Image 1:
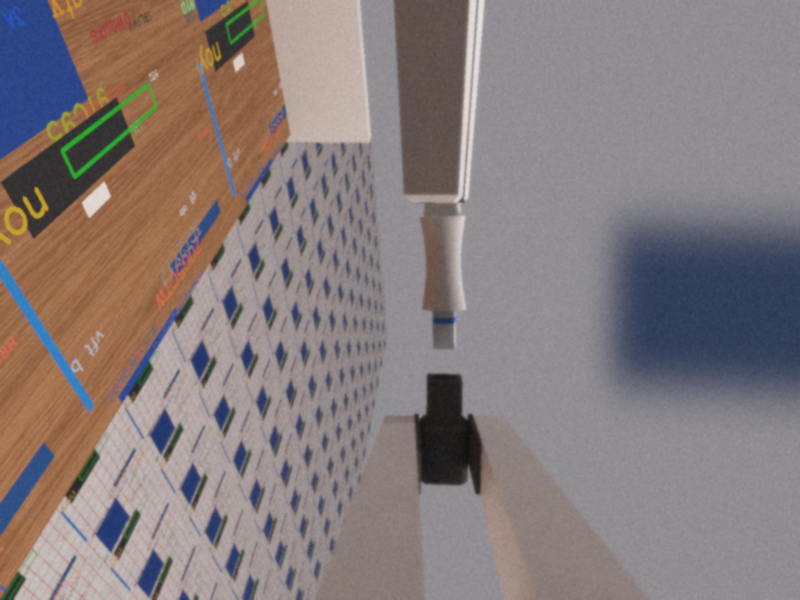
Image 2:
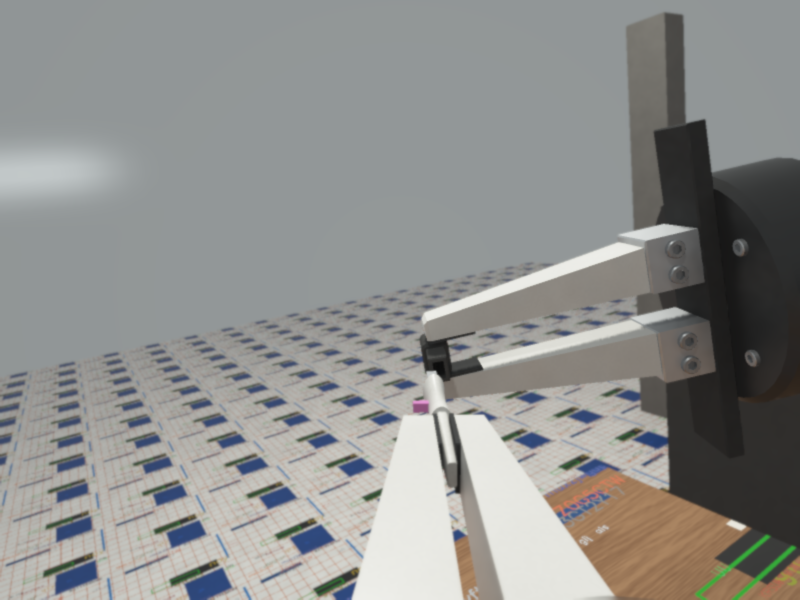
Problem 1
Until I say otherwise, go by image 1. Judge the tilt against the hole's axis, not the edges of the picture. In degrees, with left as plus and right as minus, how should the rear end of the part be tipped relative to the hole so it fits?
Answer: -2°

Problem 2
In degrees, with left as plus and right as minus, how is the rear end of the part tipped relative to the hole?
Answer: +2°

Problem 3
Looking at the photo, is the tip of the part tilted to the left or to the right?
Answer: To the right.

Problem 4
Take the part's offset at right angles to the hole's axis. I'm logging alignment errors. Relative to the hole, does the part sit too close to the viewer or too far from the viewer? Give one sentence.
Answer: It sits too far from the viewer.

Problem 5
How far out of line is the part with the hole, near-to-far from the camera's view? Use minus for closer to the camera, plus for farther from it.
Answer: +2.9 mm

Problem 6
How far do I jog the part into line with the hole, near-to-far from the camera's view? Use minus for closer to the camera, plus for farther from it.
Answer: -2.9 mm
